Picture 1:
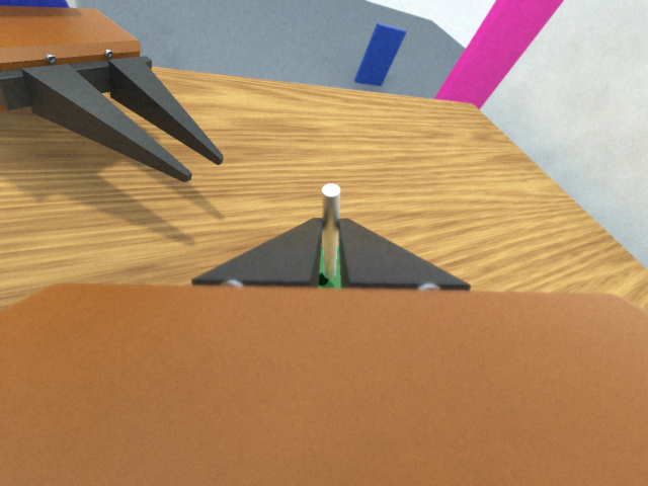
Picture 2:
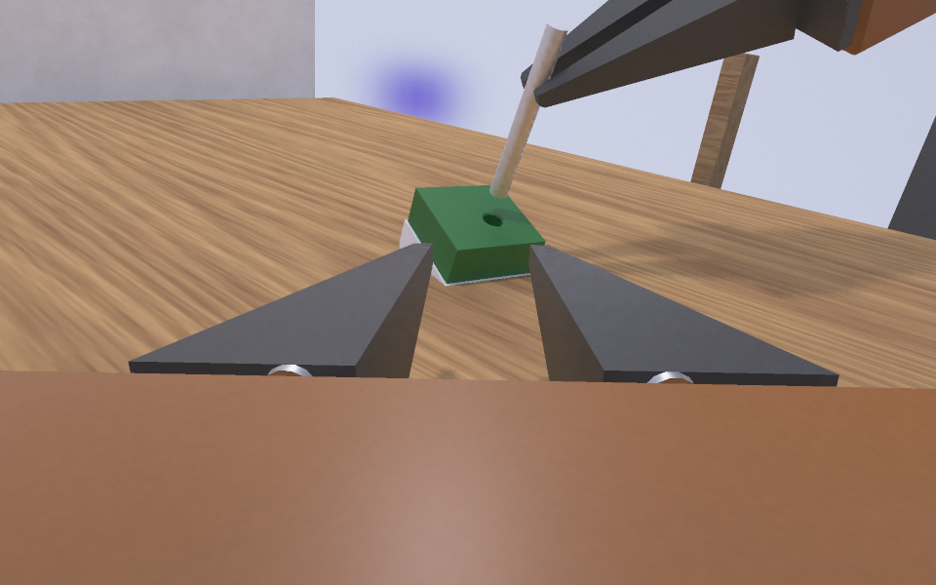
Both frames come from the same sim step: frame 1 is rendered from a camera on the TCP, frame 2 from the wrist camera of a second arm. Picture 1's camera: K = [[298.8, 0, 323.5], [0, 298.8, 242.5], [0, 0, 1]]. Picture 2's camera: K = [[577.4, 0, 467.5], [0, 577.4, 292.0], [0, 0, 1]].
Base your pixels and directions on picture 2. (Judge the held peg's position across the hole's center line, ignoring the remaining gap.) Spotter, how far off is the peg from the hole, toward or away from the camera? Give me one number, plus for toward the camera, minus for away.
-5.2 mm
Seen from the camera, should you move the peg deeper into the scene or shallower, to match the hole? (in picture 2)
Shallower
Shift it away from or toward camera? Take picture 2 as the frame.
Toward
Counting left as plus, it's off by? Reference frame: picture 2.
1.8 mm
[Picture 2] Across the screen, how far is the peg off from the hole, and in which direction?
1.8 mm to the left
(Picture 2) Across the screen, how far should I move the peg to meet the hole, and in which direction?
1.8 mm to the right
